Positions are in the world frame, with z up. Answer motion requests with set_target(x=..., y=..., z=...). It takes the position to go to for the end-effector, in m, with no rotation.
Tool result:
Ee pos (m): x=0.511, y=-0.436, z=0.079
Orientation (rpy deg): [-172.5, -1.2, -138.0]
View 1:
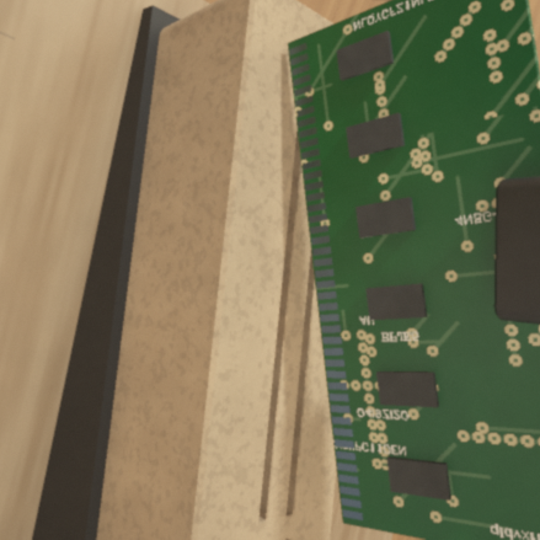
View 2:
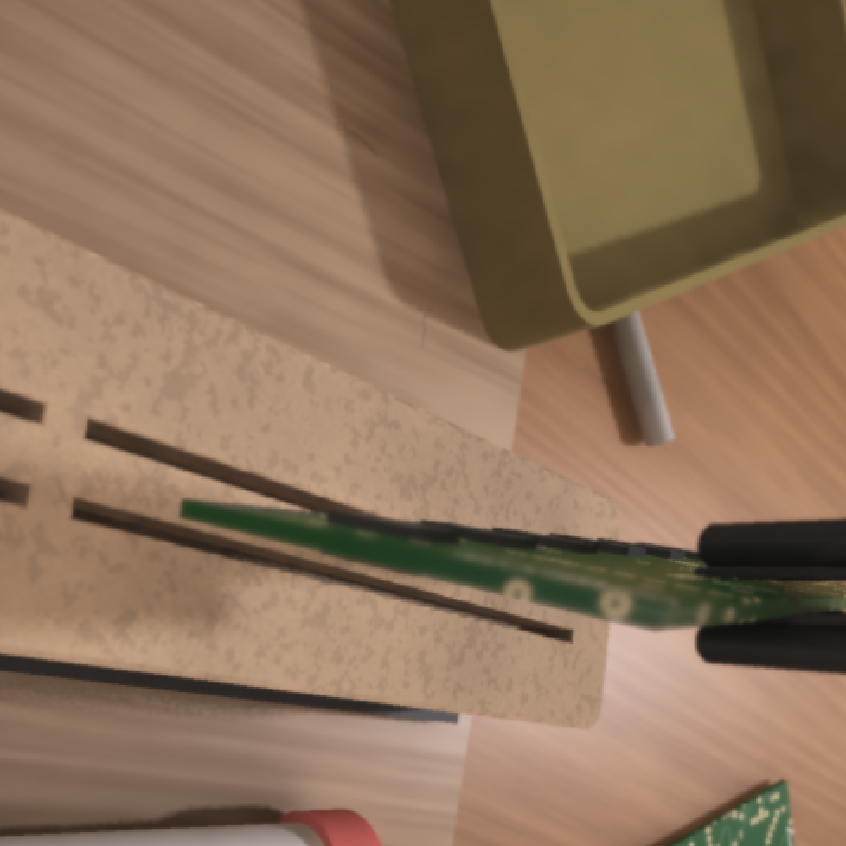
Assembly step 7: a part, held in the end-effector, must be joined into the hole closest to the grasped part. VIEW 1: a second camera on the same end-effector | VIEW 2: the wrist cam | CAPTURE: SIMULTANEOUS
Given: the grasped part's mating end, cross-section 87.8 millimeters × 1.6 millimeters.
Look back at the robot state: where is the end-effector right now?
x=0.511, y=-0.436, z=0.079
